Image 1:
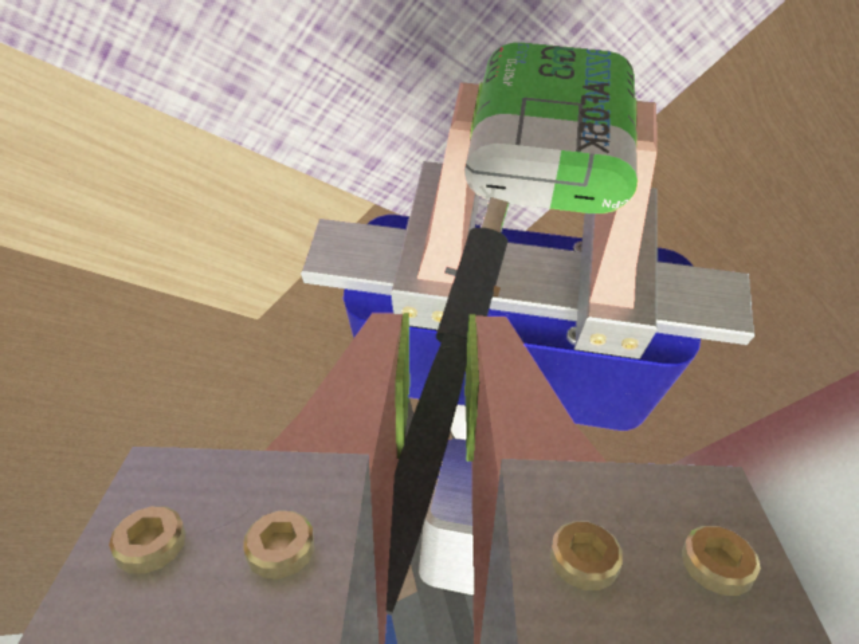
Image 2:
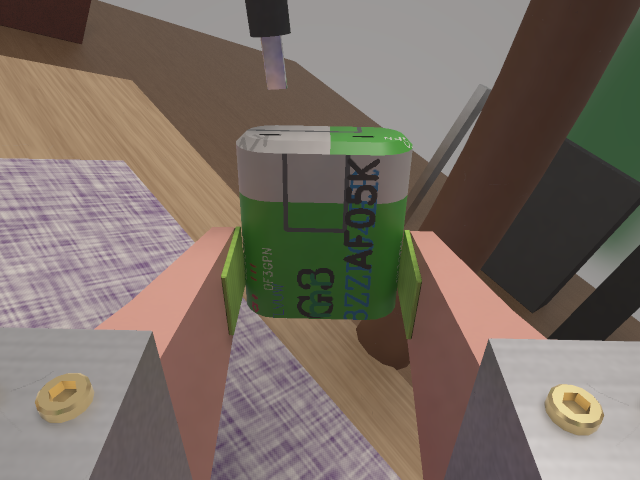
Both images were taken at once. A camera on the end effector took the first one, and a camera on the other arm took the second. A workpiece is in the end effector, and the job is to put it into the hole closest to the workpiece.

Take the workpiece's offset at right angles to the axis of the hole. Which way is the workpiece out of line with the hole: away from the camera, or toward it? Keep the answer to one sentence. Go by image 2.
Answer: It is out of line away from the camera.
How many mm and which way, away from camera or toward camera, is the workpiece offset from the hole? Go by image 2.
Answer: 3.2 mm away from the camera.
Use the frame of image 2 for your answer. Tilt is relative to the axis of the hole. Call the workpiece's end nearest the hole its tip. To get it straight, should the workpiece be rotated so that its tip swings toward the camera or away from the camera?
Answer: Toward the camera
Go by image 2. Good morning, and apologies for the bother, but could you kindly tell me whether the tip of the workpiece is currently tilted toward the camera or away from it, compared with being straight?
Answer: Away
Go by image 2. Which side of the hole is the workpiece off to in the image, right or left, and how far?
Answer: Right, 1.5 mm
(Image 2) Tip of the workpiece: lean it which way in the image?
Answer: Left
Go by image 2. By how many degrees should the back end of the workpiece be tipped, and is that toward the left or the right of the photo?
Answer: 6°, toward the right.
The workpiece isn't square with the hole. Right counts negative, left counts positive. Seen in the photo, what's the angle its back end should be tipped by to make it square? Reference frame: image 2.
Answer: -6°
